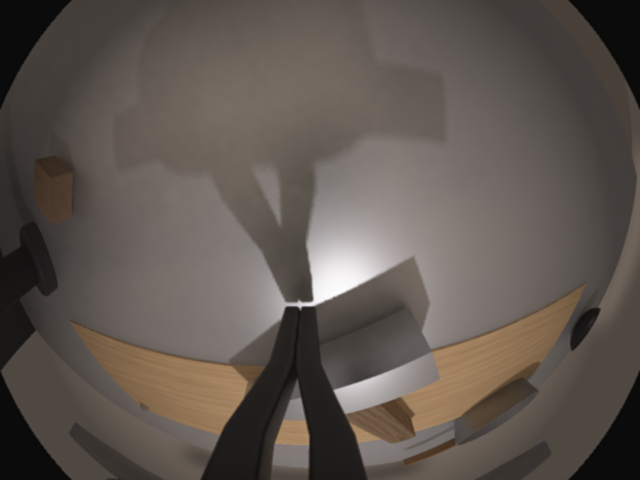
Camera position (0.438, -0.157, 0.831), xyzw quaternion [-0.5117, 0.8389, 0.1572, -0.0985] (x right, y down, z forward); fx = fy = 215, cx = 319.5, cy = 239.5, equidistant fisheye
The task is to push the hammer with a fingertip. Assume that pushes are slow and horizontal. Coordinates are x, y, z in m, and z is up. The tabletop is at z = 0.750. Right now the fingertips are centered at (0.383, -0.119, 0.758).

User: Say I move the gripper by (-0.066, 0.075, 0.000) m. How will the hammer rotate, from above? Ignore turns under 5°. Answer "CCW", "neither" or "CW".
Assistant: CCW

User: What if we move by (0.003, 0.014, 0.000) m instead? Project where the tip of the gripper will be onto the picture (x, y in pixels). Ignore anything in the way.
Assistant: (271, 322)
